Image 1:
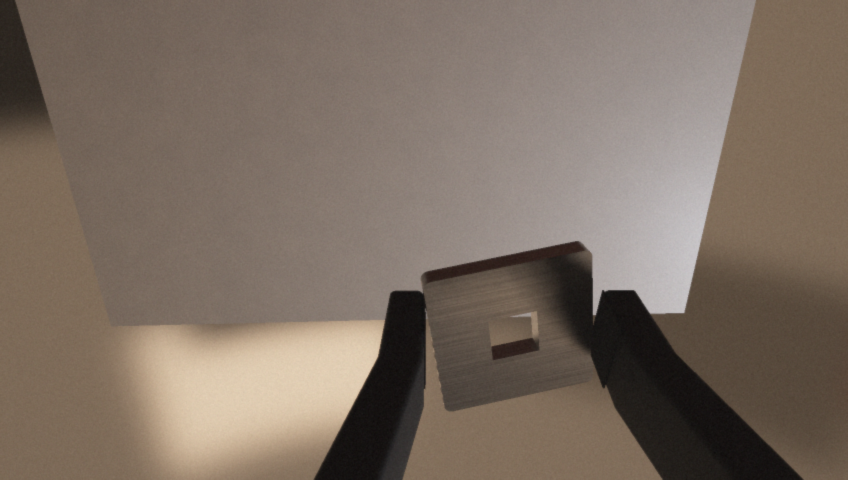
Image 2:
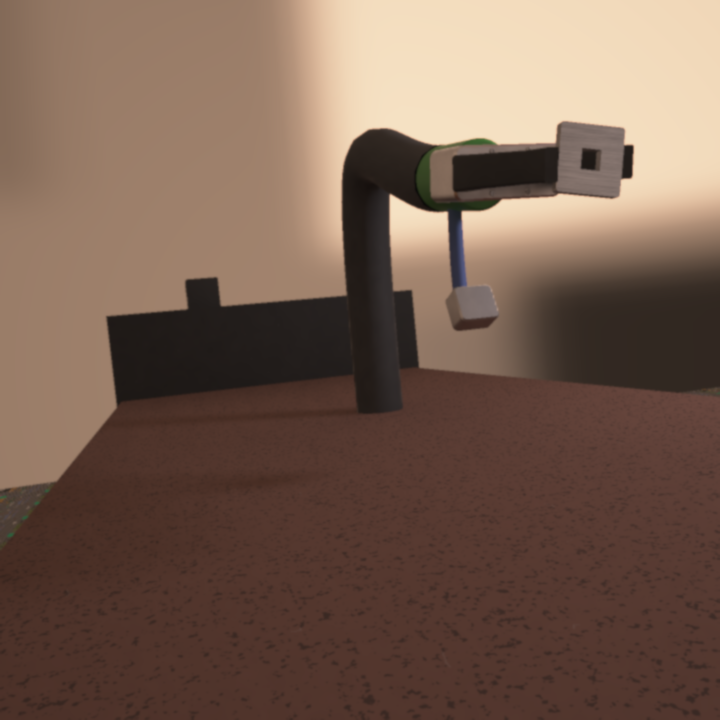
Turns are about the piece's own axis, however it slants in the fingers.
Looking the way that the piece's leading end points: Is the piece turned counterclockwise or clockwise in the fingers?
counterclockwise

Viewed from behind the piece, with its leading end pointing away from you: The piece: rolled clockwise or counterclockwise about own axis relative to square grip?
counterclockwise

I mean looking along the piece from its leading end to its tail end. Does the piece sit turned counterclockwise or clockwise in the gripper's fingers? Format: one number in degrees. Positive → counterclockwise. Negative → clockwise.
-8.8

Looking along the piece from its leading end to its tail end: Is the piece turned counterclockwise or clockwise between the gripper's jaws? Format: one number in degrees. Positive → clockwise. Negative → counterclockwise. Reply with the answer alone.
8.8

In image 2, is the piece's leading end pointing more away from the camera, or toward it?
toward

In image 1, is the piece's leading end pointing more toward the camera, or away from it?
away
